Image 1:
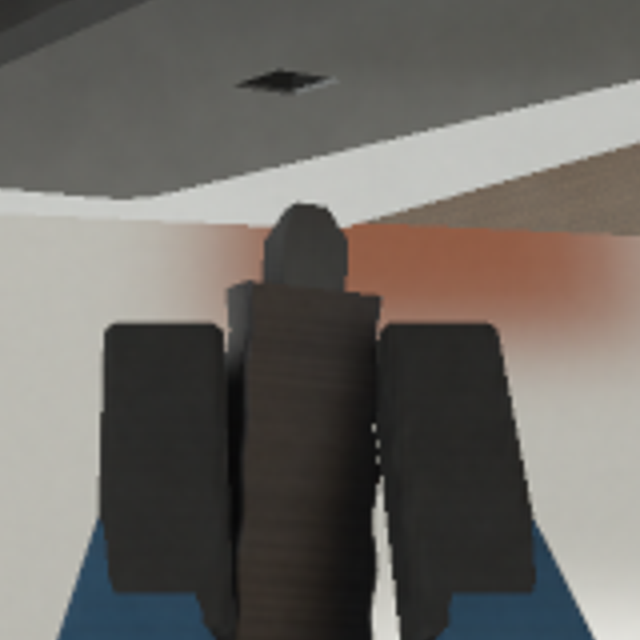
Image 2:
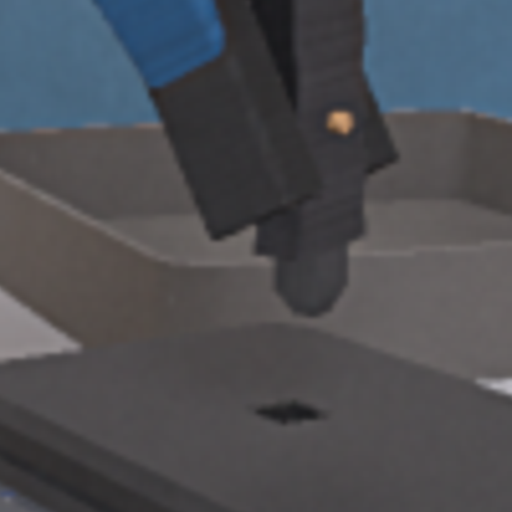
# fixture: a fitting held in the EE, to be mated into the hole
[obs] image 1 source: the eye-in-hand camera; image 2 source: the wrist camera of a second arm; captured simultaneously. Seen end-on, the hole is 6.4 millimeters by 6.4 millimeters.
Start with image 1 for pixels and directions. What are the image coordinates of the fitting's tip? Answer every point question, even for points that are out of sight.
x=306, y=206

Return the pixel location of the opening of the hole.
x=286, y=83

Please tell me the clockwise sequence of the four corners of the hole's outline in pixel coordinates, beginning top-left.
x=235, y=85, x=279, y=71, x=337, y=80, x=293, y=94

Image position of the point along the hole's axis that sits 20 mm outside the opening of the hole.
x=293, y=318

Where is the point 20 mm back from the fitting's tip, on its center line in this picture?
x=297, y=452

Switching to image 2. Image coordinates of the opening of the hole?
x=289, y=411

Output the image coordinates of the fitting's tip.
x=311, y=312

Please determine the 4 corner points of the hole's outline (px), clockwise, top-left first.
x=248, y=409, x=296, y=401, x=331, y=414, x=283, y=423

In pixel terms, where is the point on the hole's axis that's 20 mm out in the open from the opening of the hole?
x=298, y=224

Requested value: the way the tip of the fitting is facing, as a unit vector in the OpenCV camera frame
[0.07, 0.90, 0.43]

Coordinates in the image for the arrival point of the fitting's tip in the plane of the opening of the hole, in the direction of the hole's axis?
x=307, y=410

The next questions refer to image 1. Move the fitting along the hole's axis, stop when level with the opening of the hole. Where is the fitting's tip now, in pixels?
x=302, y=86

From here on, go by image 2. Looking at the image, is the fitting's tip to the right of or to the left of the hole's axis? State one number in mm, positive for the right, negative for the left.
1.8

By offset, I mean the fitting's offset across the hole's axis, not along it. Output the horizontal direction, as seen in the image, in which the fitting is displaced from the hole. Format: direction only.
right

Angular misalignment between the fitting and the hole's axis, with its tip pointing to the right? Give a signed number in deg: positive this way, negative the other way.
3.7

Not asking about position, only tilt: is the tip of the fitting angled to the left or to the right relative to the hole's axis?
right

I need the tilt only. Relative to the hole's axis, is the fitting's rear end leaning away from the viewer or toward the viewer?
toward

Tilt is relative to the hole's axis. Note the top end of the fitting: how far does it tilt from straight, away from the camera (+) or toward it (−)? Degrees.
-3.0°

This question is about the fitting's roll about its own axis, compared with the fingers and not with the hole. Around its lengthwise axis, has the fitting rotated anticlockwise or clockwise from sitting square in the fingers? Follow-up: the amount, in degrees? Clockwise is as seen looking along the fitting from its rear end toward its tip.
14.7° clockwise

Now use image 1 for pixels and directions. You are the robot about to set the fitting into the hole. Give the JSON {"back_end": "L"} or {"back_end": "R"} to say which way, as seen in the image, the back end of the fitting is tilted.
{"back_end": "L"}

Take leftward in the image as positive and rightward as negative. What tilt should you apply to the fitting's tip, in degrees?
3.9°
